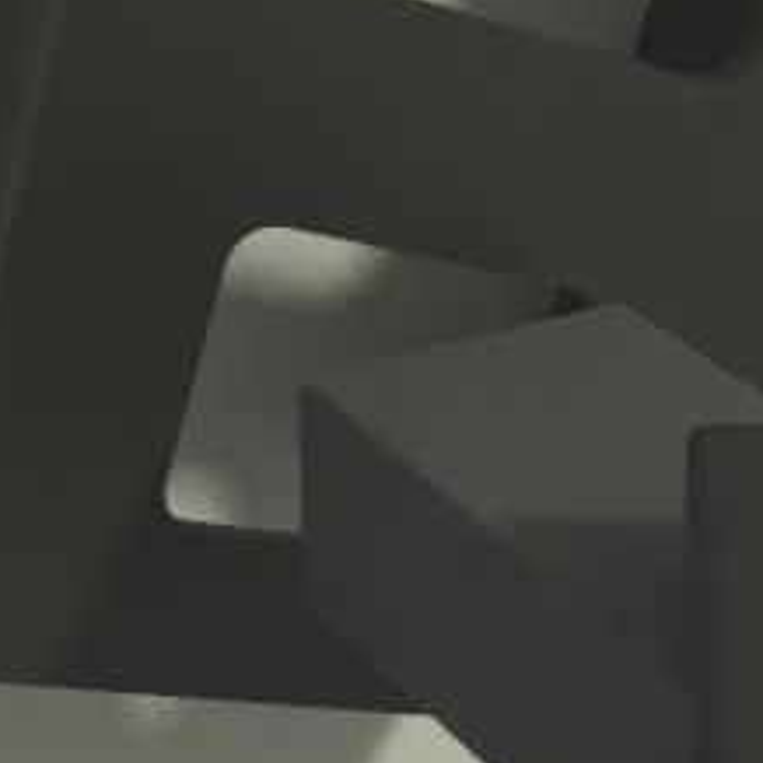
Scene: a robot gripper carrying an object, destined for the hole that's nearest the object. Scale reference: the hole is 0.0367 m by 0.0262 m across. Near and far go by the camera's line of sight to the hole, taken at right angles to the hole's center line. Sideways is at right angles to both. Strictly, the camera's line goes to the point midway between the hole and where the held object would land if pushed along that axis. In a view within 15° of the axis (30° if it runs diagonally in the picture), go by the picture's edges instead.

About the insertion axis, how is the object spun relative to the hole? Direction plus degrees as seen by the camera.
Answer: CCW 20.3°

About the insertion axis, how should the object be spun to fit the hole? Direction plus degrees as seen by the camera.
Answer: CW 20.3°

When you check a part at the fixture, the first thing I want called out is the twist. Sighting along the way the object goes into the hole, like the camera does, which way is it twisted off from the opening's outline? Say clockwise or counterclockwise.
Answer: counterclockwise

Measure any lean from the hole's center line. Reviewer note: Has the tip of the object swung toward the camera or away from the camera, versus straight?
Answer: The tip has swung 6.1° toward the camera.

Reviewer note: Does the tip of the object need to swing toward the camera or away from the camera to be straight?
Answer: The tip needs to swing 6.1° away from the camera.

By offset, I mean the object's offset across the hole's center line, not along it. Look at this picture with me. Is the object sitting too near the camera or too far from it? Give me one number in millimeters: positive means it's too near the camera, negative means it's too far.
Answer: -2 mm
